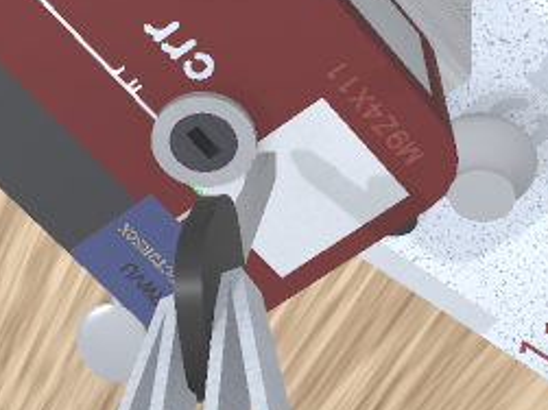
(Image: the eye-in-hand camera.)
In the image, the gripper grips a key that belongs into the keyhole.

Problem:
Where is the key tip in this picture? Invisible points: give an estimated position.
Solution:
(269,156)

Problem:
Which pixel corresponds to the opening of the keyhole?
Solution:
(203,142)

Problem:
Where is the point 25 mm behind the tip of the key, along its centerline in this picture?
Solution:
(242,224)

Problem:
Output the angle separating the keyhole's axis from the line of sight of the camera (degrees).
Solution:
32.1

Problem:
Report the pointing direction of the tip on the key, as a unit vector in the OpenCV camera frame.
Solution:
[0.14, -0.20, 0.97]

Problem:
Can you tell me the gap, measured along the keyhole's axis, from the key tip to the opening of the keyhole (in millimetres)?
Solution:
6

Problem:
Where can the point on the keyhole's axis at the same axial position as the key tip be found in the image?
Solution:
(199,162)

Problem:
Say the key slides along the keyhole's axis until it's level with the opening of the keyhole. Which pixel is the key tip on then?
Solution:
(270,136)

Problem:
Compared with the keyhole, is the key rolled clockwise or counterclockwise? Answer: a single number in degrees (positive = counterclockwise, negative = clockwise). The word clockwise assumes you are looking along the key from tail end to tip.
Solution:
-31.2

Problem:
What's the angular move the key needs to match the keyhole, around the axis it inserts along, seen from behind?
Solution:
31.2 degrees counterclockwise

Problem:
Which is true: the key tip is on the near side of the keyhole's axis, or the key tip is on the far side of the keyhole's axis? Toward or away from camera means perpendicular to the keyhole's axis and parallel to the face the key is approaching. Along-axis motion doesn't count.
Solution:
near side

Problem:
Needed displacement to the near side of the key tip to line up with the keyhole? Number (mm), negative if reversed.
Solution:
-3

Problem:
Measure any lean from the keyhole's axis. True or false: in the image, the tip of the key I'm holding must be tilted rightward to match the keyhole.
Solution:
False

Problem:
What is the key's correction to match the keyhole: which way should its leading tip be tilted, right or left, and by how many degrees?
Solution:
Left, 7.7 degrees

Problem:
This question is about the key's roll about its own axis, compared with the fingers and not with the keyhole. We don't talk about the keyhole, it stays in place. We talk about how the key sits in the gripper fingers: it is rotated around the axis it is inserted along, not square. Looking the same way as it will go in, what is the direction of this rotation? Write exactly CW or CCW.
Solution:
CW

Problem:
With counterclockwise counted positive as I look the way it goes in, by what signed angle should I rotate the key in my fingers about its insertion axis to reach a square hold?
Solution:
20.6°

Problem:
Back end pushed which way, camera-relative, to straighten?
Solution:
Away from the camera.

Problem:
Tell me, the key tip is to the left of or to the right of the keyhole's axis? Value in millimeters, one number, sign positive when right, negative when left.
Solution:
+11

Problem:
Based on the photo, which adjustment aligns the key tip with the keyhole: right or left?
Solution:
left

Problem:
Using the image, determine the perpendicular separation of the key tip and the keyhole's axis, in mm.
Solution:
12
